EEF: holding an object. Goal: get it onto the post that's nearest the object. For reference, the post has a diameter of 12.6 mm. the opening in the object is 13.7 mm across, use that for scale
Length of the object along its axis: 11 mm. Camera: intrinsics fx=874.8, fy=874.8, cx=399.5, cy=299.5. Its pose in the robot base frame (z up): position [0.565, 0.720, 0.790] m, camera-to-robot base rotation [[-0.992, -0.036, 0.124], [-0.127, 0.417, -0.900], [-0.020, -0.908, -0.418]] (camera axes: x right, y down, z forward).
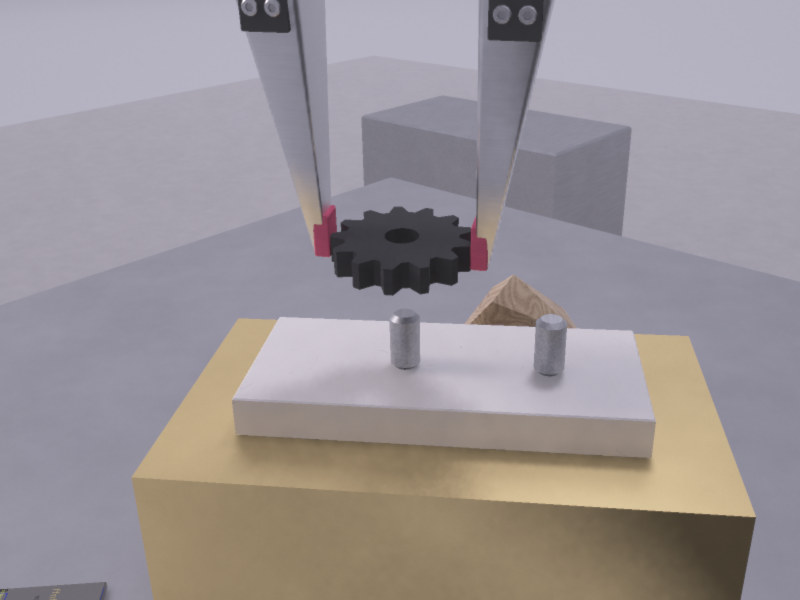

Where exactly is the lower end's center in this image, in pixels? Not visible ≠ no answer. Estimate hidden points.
[402, 260]

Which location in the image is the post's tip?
[404, 313]

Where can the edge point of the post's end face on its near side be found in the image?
[404, 317]

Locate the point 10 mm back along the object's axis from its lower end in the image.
[401, 238]

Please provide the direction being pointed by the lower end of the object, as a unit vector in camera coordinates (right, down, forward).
[0.02, 0.86, 0.50]

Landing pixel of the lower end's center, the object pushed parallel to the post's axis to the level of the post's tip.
[403, 317]

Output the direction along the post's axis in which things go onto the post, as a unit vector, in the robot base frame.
[0.00, 0.00, -1.00]

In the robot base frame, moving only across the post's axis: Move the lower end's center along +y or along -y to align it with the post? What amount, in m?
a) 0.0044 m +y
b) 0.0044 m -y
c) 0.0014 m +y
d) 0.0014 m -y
b

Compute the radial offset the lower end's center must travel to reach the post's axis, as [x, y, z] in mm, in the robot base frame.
[0.1, -4.4, 0.0]

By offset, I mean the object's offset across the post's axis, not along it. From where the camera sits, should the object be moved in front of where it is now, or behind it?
behind

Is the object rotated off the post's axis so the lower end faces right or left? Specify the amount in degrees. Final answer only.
0°

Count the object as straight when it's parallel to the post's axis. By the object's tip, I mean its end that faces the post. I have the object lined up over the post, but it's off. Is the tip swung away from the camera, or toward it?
Away from the camera.

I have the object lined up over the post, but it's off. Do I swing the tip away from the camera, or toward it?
Toward the camera.

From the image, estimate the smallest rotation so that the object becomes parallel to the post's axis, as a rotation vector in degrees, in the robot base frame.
[5, 1, 0]

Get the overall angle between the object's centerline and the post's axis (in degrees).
5
